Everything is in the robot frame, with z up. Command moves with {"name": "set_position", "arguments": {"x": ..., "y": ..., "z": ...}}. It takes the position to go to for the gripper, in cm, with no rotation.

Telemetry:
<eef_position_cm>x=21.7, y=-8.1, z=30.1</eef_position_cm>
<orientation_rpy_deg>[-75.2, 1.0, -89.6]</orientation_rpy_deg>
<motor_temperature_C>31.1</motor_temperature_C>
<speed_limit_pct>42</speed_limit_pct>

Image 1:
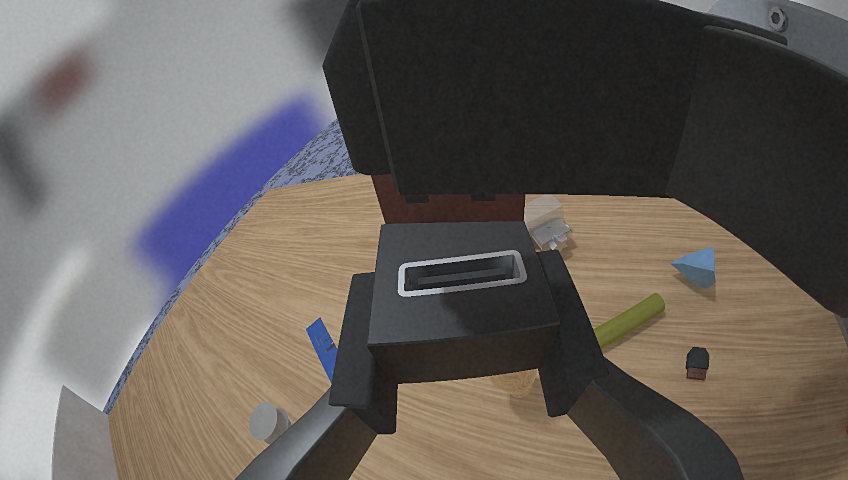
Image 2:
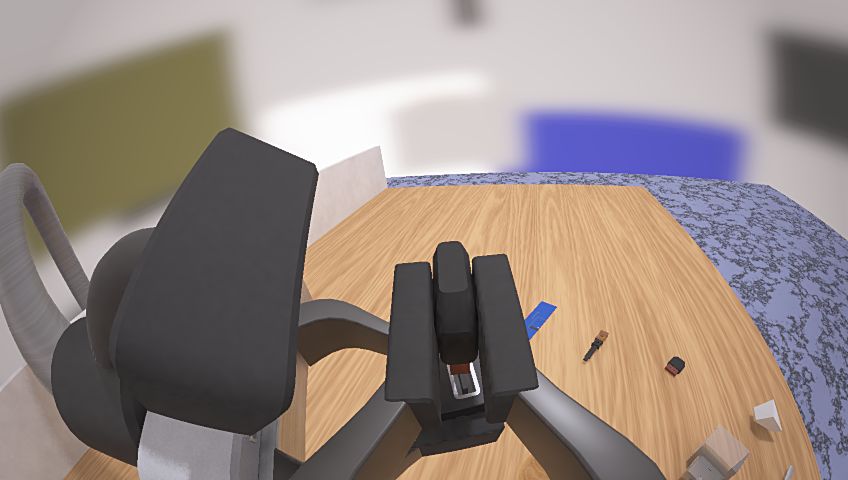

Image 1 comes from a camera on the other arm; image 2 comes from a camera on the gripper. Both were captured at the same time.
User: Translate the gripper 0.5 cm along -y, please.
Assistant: {"name": "set_position", "arguments": {"x": 21.7, "y": -8.6, "z": 30.1}}

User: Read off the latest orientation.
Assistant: [-75.2, 1.0, -89.6]
